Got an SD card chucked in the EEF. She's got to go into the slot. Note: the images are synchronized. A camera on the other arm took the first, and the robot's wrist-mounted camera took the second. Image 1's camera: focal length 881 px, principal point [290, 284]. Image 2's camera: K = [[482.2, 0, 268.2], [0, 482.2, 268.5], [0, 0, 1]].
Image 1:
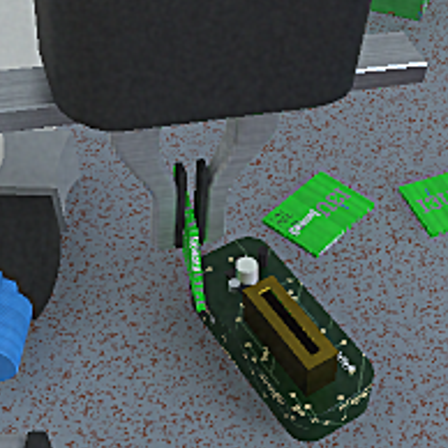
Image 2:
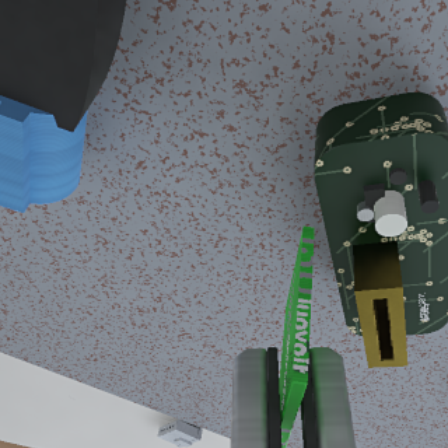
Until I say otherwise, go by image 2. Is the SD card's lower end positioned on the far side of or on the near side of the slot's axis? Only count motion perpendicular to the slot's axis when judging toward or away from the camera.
Near side
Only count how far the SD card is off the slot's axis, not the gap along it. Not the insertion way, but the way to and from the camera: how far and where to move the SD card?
24.2 mm farther from the camera
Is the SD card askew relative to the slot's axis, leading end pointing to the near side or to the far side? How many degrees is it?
1° to the far side
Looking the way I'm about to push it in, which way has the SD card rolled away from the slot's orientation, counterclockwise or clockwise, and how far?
Clockwise, 20°.
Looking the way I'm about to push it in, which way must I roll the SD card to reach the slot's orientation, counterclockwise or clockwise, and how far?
Counterclockwise, 20°.
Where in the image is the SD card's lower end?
[299, 269]
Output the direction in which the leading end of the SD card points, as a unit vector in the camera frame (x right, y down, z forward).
[0.09, -0.74, 0.67]
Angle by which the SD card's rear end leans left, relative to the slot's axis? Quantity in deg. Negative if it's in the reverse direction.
0
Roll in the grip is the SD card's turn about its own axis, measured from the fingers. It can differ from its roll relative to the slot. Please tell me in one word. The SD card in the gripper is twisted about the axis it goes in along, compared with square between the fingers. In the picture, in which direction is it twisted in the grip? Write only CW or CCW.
CW
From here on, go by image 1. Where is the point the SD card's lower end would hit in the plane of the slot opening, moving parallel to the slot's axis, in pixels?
[193, 281]
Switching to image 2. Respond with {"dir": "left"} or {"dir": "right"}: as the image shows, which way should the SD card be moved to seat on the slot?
{"dir": "right"}
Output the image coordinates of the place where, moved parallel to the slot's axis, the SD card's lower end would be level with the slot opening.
[299, 264]
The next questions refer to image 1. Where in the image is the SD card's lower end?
[193, 278]
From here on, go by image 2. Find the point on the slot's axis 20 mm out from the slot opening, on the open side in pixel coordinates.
[390, 412]
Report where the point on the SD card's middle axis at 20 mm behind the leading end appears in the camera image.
[292, 354]
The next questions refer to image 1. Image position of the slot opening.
[289, 320]
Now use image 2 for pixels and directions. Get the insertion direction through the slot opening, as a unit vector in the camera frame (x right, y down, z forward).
[0.09, -0.75, 0.66]
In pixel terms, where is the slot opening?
[383, 332]
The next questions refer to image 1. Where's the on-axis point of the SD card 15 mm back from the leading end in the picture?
[189, 242]
